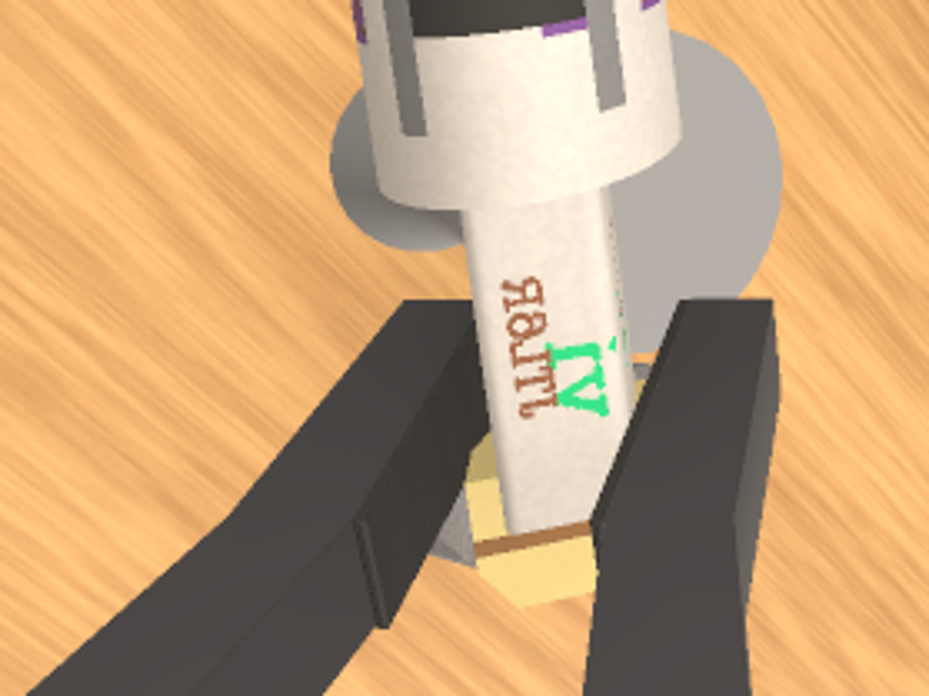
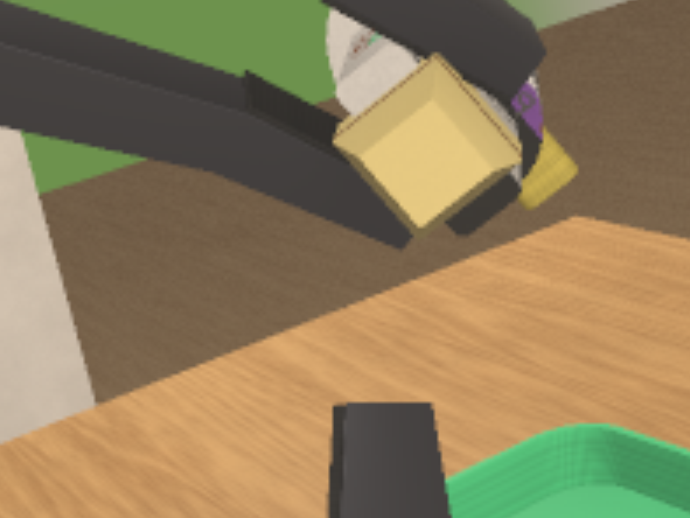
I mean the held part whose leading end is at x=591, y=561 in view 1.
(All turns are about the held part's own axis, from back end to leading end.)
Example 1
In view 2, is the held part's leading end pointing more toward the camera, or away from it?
Toward
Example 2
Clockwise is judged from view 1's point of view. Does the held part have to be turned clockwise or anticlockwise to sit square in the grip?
Clockwise
